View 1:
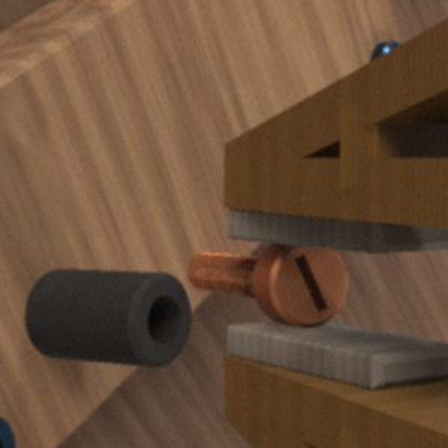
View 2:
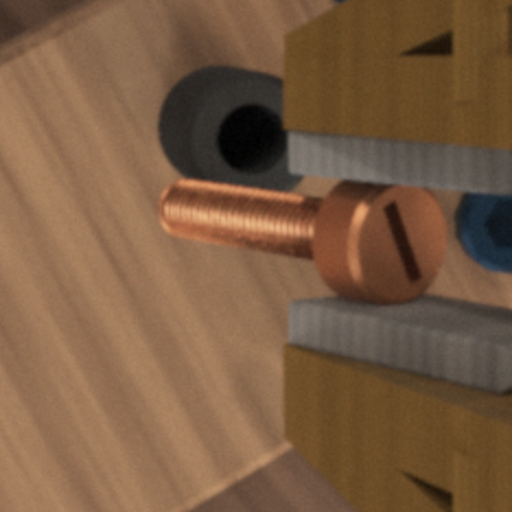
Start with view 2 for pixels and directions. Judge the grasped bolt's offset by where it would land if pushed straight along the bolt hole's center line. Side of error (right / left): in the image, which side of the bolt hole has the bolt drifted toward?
Left
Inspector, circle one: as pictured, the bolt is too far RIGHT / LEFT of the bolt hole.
Left
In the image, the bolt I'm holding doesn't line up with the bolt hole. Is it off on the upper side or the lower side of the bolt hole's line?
lower
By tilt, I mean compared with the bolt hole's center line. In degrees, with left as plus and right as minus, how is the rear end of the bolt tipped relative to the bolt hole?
-26°
